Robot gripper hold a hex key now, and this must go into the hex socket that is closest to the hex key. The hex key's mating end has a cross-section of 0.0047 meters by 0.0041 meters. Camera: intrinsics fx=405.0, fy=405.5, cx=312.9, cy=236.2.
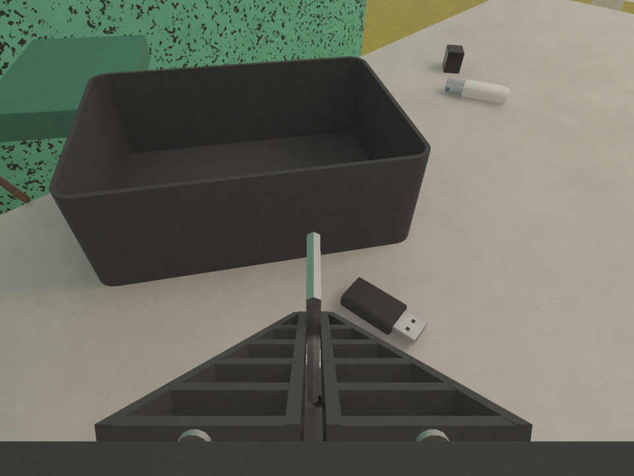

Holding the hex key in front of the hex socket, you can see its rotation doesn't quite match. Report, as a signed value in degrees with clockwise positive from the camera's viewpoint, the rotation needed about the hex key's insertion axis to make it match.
+11 degrees

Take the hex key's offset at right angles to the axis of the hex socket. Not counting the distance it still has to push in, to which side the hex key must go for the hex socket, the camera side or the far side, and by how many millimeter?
To the far side, 1.4 mm.

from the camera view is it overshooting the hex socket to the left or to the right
to the left

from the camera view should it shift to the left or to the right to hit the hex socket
to the right
